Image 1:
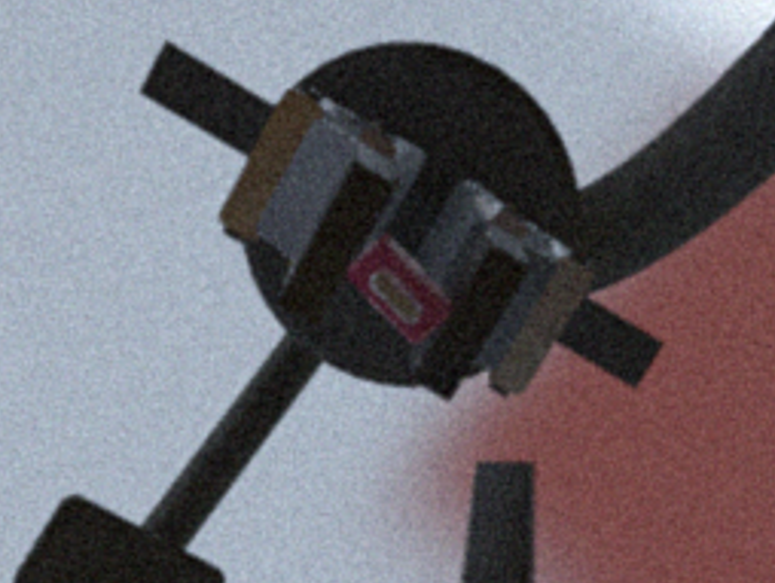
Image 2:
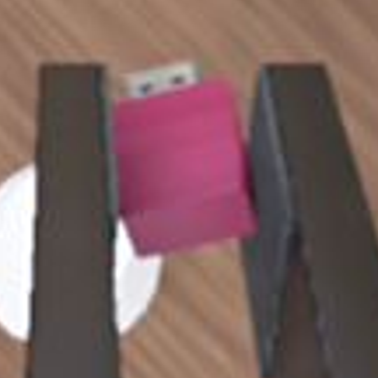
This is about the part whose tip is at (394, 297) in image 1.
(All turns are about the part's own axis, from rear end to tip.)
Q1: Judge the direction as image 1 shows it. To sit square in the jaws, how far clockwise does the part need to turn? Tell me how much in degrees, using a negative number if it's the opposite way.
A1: -16

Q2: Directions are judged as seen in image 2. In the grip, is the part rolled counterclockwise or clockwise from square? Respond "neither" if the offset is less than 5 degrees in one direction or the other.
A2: counterclockwise

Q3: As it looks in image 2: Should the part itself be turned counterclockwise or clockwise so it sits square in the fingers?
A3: clockwise

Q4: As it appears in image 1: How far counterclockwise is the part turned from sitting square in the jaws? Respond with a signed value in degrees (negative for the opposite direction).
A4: -16
